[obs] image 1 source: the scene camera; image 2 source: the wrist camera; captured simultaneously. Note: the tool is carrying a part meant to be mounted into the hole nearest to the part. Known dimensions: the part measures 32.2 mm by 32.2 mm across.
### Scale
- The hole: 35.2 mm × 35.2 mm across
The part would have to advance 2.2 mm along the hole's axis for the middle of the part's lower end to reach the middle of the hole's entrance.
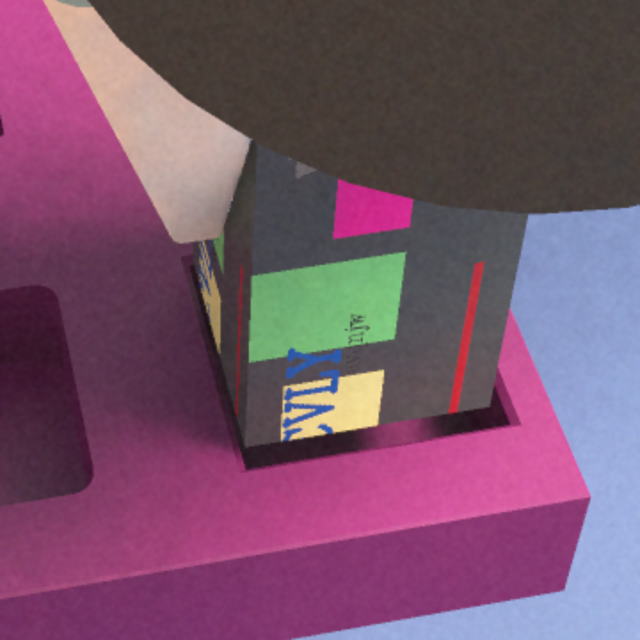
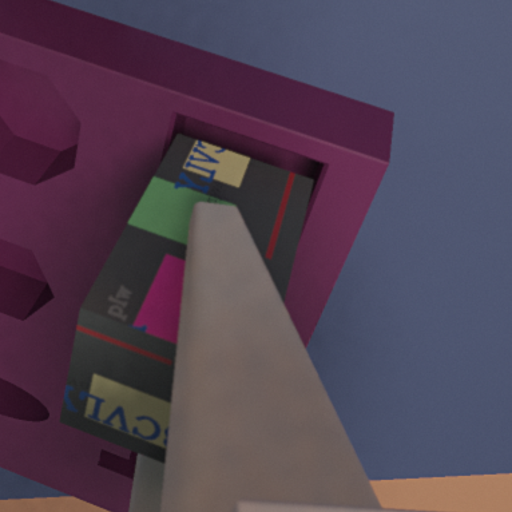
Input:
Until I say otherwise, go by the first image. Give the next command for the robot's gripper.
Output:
Move the part 1.2 mm to the right. Then guide it straight in.
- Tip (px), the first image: (335, 330)
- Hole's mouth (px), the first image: (343, 337)
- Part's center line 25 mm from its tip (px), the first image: (347, 203)
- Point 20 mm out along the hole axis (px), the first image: (353, 238)
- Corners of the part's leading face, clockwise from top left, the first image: (192, 259), (417, 224), (489, 406), (245, 447)
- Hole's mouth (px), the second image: (230, 199)
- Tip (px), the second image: (228, 209)
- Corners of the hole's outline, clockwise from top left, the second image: (175, 115), (324, 166), (281, 276), (148, 228)
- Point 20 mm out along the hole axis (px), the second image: (209, 253)
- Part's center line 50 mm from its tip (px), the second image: (165, 373)
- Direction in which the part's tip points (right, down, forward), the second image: [0.26, -0.50, 0.83]
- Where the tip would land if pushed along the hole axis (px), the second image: (230, 204)
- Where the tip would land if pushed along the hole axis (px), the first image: (334, 340)
